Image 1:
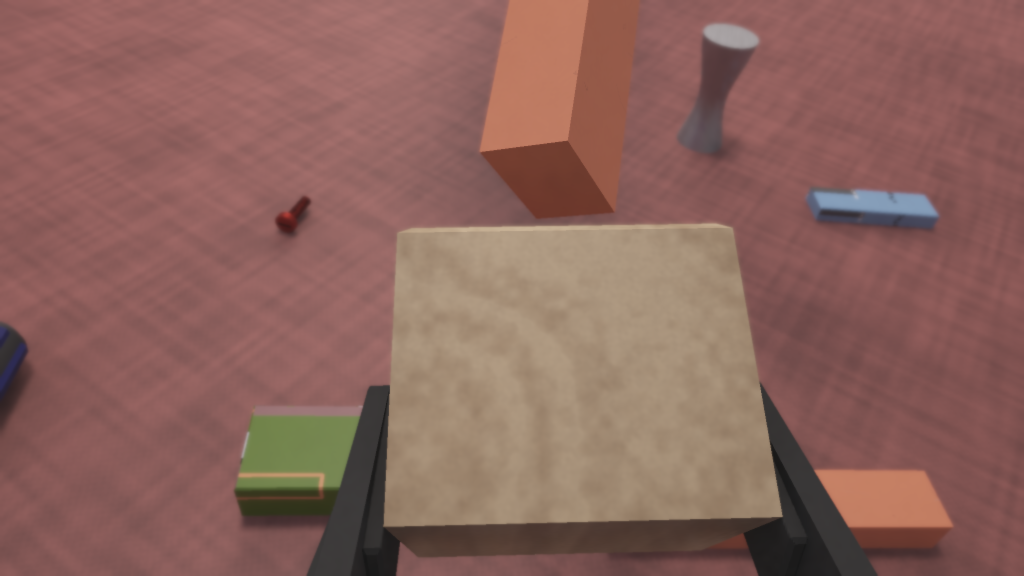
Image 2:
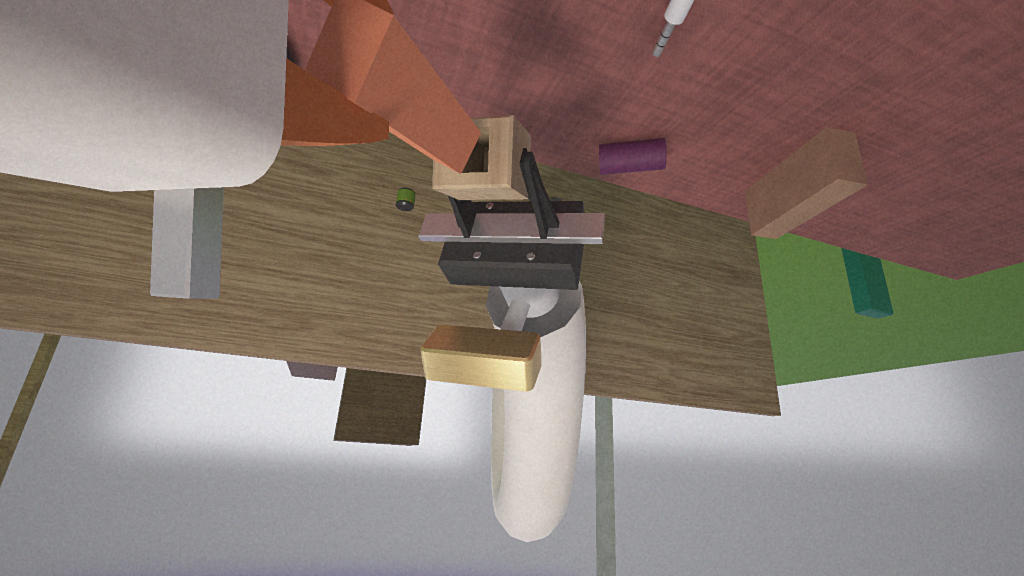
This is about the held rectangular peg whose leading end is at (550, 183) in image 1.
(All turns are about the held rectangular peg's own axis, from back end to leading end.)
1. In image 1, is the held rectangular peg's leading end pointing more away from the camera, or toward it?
toward
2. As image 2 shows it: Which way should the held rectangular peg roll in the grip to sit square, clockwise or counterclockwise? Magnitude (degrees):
25° counterclockwise
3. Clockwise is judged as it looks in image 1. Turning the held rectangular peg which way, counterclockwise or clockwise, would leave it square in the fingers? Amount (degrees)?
25° clockwise
